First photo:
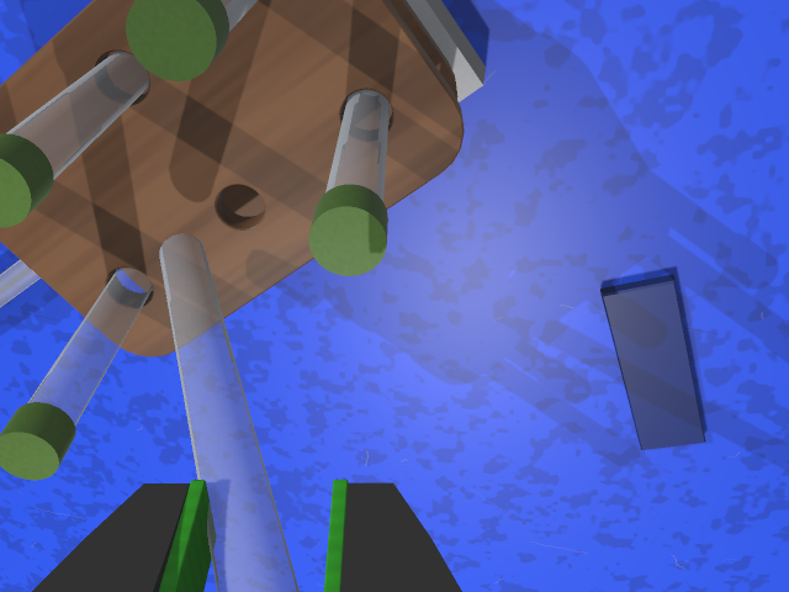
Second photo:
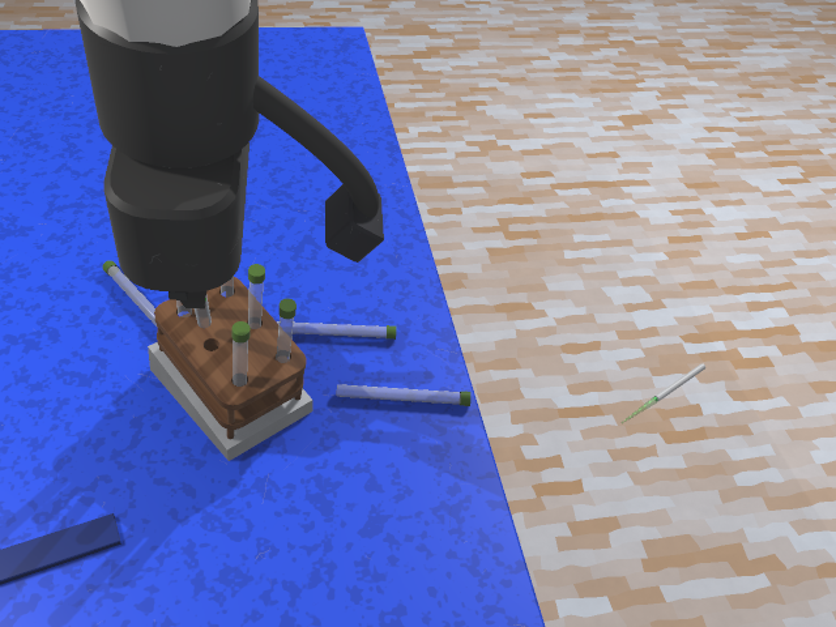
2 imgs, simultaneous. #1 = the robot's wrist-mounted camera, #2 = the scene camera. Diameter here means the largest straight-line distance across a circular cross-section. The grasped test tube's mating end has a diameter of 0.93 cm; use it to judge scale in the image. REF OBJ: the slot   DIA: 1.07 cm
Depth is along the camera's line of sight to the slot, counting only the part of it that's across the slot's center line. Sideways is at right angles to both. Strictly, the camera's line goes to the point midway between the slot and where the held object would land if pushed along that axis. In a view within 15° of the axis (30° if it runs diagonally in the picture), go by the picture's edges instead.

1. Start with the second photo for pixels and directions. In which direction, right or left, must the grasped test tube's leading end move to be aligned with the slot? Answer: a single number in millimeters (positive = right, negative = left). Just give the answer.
4.3
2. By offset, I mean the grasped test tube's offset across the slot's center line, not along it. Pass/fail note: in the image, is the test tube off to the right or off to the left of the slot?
Off to the left
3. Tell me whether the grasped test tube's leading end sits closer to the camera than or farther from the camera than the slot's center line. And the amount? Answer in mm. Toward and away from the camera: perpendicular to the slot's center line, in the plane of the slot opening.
Farther, 11.6 mm
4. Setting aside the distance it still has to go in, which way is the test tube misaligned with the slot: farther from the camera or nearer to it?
Farther
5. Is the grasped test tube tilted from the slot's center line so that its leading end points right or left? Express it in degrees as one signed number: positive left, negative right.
-3
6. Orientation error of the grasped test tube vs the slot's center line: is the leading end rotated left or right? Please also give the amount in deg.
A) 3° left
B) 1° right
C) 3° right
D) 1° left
C
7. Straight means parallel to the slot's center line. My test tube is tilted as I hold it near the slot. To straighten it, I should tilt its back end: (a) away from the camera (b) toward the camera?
a
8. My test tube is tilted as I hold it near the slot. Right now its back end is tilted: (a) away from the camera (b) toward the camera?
b
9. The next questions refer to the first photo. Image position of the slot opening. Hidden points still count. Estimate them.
(240, 207)
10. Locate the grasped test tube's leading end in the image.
(181, 251)
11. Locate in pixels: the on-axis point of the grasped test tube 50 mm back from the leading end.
(213, 393)
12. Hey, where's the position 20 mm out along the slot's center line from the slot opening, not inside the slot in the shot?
(221, 249)
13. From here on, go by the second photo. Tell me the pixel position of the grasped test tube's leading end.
(204, 322)
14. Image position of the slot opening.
(211, 344)
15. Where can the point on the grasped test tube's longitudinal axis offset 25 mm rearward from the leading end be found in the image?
(202, 310)
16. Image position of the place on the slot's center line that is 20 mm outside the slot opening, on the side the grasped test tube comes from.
(211, 327)
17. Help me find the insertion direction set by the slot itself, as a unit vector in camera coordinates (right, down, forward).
[-0.18, 0.63, 0.76]
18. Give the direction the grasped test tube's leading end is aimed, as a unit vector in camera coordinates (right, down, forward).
[-0.18, 0.32, 0.93]
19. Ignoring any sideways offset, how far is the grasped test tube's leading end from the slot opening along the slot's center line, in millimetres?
10.7 mm
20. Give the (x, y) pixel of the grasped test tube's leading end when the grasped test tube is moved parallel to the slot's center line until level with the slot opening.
(204, 331)
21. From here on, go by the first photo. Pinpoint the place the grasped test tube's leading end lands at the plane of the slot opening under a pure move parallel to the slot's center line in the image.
(193, 229)
